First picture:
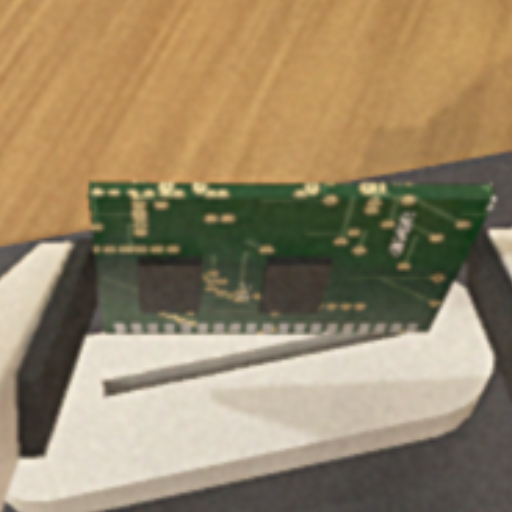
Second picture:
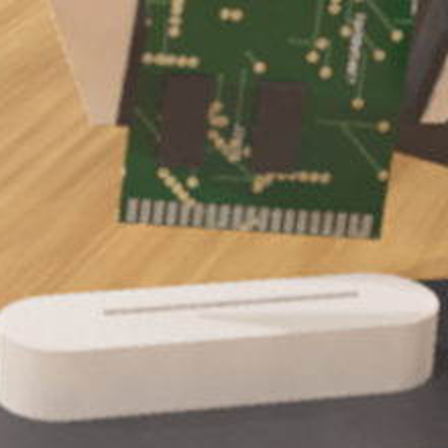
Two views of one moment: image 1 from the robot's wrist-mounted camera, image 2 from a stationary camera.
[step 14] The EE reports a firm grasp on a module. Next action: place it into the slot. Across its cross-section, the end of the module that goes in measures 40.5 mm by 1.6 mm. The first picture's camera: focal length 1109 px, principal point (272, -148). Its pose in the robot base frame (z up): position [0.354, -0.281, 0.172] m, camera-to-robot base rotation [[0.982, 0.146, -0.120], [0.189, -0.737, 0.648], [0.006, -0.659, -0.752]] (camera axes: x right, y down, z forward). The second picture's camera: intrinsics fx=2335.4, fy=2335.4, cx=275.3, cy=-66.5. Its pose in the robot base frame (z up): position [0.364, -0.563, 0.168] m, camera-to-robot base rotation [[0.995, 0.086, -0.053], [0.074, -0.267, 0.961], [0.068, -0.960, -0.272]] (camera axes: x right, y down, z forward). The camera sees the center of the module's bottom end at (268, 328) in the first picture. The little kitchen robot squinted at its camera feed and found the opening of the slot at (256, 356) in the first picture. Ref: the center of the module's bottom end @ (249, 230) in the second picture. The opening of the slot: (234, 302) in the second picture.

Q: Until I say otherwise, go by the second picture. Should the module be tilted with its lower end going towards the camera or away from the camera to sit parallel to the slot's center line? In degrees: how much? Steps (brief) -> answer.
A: If it were straight, the module would be seen about 67° from end-on
It's seen about 68° from end-on
Its rear end leans 68 - 67 = 1° away from the camera, so its lower end points towards the camera
Answer: 1° away
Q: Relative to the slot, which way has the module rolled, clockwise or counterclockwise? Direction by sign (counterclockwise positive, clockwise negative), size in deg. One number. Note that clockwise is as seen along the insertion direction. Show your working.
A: Across its lower end, its midline runs from (117, 221) to (378, 239)
Matched to the slot, that would run from (121, 230) to (372, 230)
So it's rolled about 10° clockwise
Answer: -10
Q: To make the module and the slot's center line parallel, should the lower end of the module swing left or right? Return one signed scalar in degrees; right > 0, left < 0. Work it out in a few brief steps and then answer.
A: Lower end at (249, 230)
30 mm back along its center line: (274, 42)
If it were straight, that would be at (262, 43)
The difference has a component of 12.1 px right
At about 6.74 px/mm, that's 12.1 / 6.74 = 1.8 mm
Its rear end leans asin(1.8 / 30) = 3° that way, so its lower end points left
Answer: +3
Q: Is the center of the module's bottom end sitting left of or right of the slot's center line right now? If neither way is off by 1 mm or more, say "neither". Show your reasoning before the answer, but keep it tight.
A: Lower end at (249, 230), slot at (234, 302)
Gap along the axis ≈ 12.1 mm
Pushed straight in, it lands at (244, 303)
Its miss has a component of 9.6 px right
Scale that way ≈ 6.53 px/mm
Offset = 9.6 / 6.53 = 1.5 mm
Answer: right
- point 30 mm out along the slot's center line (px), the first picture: (255, 272)
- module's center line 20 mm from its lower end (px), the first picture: (279, 265)
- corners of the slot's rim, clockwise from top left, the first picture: (102, 380), (402, 318), (407, 334), (104, 397)
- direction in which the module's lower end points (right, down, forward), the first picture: [-0.07, 0.67, 0.74]
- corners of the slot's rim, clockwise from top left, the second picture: (102, 309), (357, 290), (362, 296), (106, 315)
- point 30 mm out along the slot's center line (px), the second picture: (247, 118)
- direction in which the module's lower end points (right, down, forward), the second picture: [-0.13, 0.96, 0.25]
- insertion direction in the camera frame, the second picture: [-0.07, 0.96, 0.27]
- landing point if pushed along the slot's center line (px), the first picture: (267, 358)
